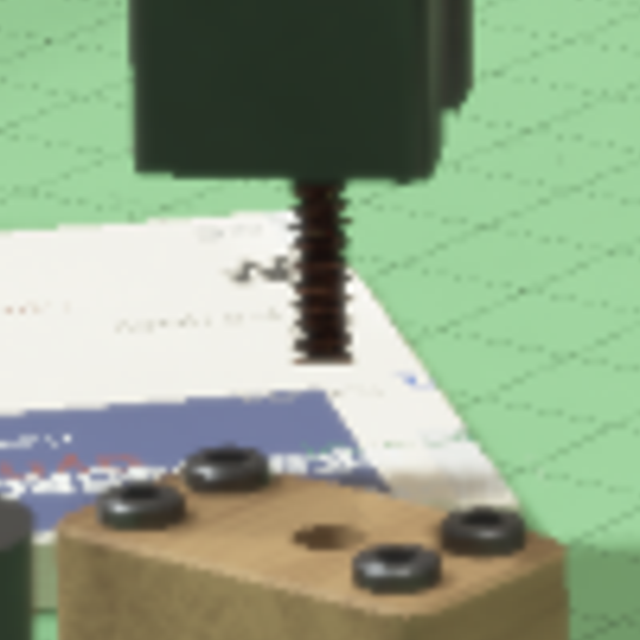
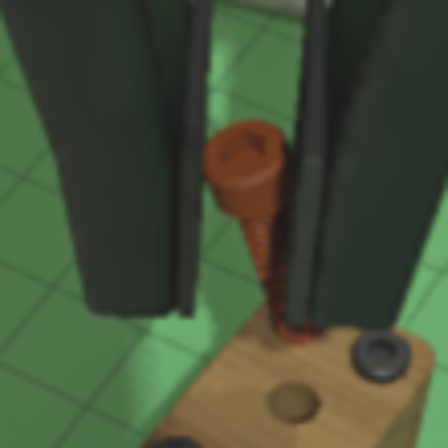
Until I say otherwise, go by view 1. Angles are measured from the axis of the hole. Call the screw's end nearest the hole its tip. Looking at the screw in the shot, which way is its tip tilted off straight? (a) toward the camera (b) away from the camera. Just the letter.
a
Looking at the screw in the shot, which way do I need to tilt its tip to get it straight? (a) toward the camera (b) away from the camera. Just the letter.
b
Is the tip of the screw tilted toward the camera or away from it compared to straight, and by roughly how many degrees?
Toward the camera, 15°
